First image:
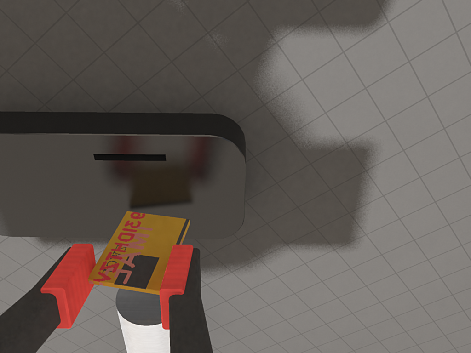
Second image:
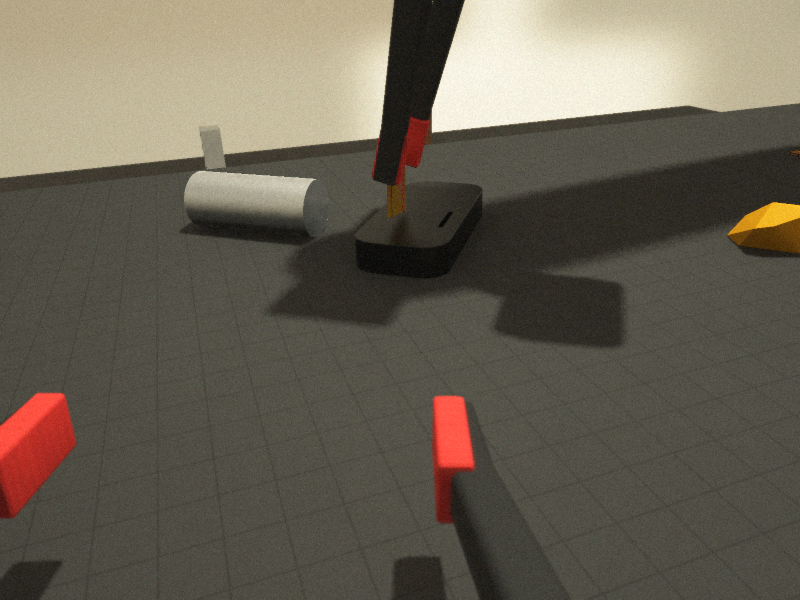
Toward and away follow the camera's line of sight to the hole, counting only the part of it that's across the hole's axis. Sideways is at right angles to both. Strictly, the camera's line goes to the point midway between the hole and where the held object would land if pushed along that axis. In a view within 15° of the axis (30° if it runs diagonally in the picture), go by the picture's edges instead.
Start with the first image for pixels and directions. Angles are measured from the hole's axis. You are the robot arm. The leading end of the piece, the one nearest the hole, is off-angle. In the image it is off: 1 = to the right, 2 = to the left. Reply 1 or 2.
1
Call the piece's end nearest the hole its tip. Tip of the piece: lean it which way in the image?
Left
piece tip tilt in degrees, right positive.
9
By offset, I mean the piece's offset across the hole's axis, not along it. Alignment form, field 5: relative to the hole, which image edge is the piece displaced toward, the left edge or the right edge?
Right edge
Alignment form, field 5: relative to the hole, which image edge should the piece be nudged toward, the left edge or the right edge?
Left edge
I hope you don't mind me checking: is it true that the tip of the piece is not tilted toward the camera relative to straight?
No
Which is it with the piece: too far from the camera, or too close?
Too far from the camera, 19 mm.
